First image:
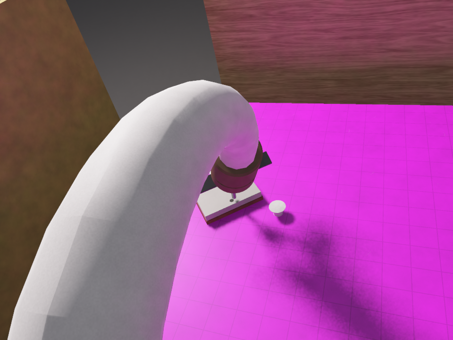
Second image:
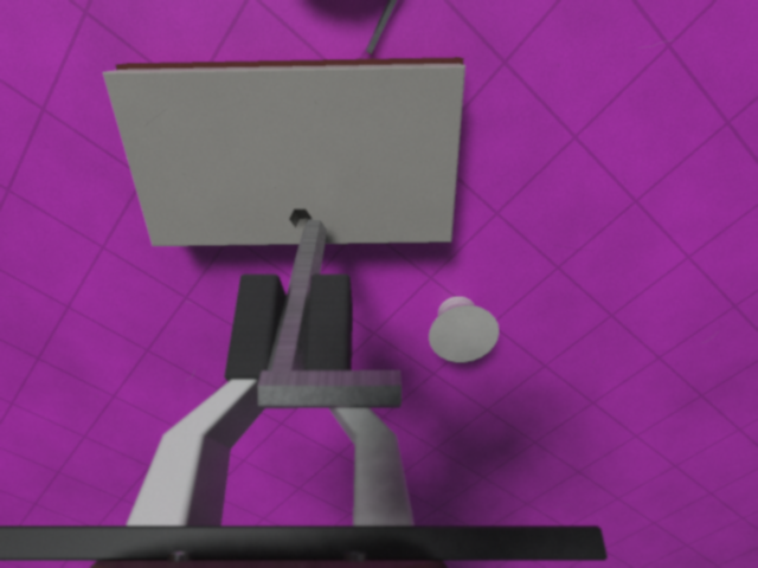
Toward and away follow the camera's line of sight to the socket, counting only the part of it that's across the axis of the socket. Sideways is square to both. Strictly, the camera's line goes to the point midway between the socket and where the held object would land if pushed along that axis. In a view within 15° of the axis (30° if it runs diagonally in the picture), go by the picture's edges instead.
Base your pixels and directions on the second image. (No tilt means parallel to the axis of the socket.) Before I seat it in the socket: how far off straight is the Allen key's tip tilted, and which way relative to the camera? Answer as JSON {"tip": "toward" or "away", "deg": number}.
{"tip": "toward", "deg": 5}
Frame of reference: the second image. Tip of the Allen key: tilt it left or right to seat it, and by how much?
Right by 2°
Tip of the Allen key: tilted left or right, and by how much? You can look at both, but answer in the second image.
Left by 2°
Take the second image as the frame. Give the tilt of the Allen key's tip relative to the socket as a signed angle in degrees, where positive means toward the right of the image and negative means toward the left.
-2°
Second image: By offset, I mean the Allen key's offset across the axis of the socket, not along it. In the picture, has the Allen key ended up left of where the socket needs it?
No
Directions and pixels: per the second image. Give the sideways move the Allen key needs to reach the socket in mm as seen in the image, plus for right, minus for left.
-6 mm
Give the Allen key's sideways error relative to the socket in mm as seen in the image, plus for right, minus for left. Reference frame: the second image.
+6 mm
